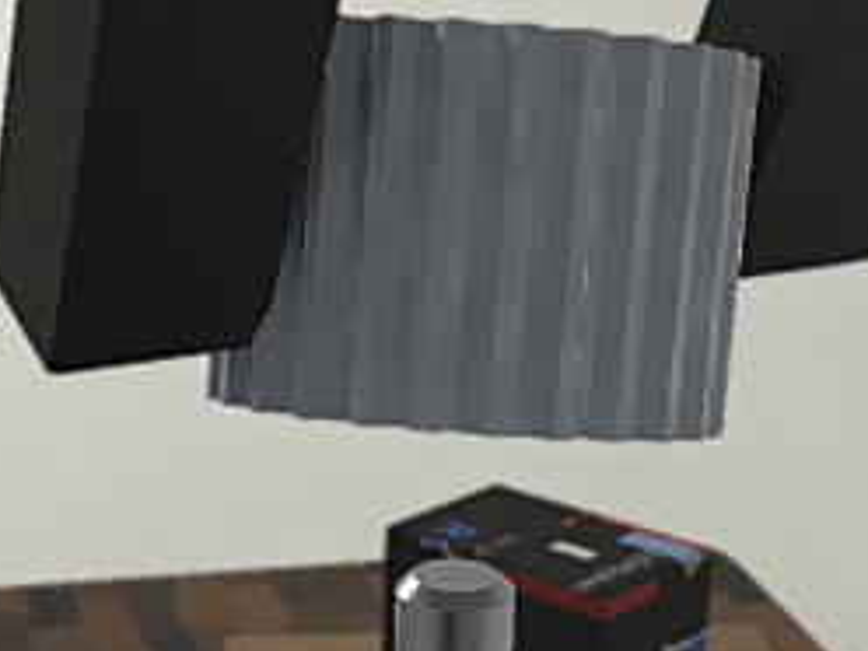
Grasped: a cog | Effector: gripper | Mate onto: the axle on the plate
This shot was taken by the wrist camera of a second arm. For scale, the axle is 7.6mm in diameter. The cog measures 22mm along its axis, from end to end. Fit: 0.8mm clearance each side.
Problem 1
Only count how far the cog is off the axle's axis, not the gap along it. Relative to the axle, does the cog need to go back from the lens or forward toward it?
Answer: Back from the lens, 1 mm.
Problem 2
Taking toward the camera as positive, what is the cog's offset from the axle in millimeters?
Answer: 1 mm
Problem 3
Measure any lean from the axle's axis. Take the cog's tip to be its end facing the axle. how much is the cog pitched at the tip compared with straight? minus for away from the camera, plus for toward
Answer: +13°
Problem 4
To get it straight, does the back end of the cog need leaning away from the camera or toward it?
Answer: Toward the camera
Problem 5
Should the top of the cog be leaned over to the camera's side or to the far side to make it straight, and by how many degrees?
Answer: To the camera's side, 13 degrees.
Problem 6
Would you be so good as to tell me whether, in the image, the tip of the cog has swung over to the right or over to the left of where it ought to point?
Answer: It has swung 2° over to the left.
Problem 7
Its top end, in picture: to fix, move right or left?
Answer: left
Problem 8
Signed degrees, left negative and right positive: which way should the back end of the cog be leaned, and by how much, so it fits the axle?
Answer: -2°
